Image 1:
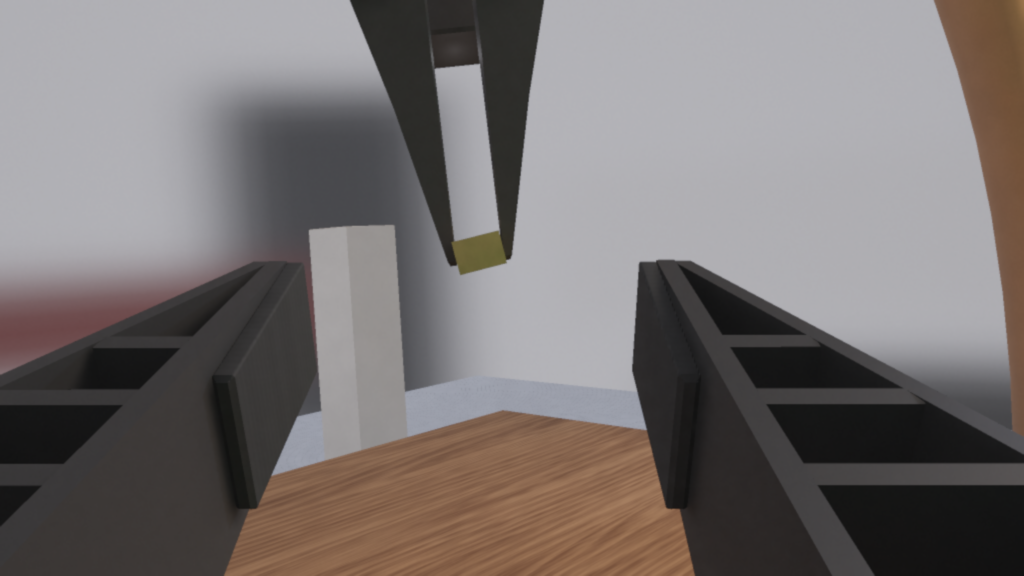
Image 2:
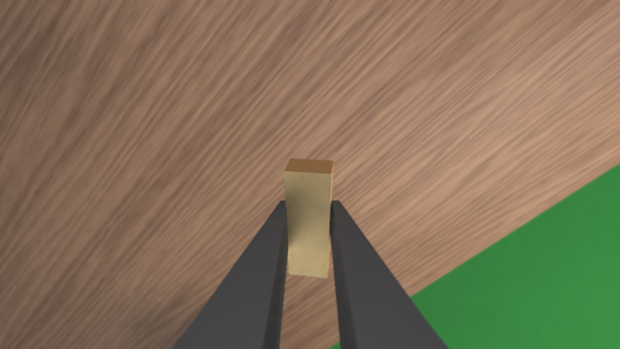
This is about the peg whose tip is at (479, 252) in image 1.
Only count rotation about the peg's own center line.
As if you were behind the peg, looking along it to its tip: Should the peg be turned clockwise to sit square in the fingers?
no
